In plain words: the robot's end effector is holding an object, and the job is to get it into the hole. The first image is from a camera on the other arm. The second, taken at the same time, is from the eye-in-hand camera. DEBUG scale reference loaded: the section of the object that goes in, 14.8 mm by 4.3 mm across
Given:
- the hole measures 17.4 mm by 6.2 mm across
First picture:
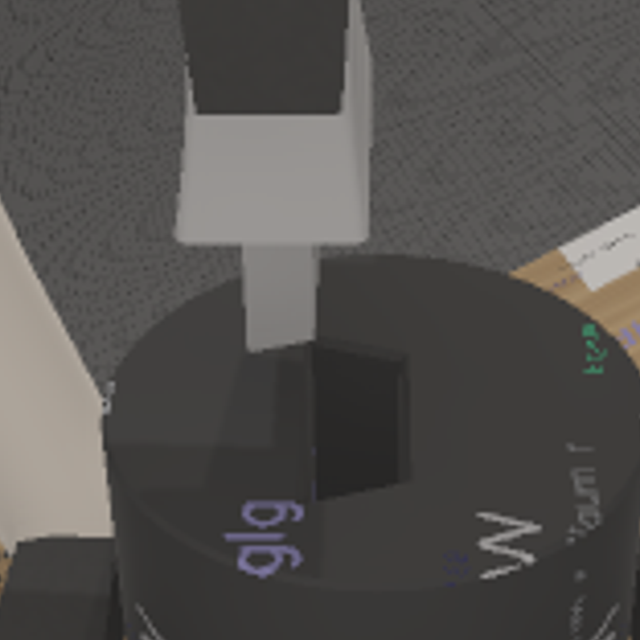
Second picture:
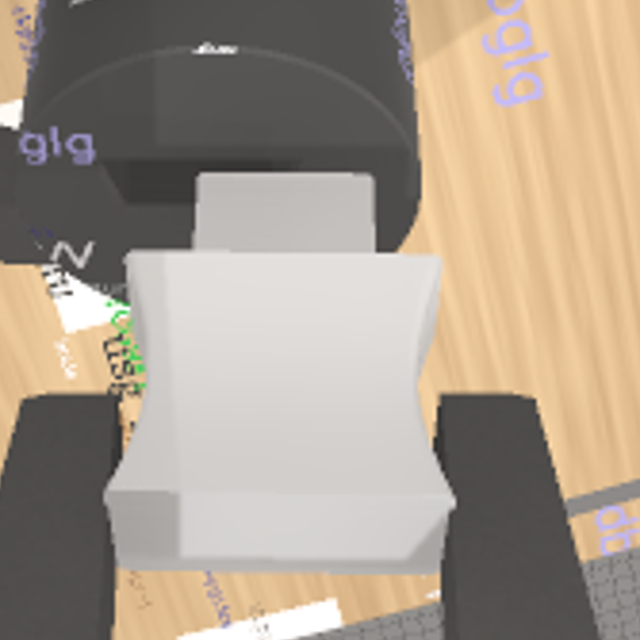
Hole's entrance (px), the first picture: [355, 414]
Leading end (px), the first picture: [285, 291]
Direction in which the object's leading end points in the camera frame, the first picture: [0.01, 0.81, 0.59]
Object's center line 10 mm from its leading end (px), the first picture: [281, 164]
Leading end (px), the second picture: [285, 188]
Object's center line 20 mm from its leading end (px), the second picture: [282, 378]
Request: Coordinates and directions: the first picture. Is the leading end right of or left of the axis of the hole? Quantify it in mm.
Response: 4.5 mm left
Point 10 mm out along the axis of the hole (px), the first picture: [353, 287]
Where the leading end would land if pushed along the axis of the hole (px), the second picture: [285, 150]
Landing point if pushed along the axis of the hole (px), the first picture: [287, 346]
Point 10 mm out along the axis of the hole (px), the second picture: [194, 273]
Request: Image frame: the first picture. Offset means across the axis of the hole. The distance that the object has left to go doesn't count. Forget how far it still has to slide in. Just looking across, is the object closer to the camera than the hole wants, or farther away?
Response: farther away
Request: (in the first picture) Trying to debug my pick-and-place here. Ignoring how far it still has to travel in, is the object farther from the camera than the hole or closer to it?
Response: Farther
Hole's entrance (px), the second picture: [198, 186]
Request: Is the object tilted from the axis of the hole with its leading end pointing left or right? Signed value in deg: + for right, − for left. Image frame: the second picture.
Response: 1
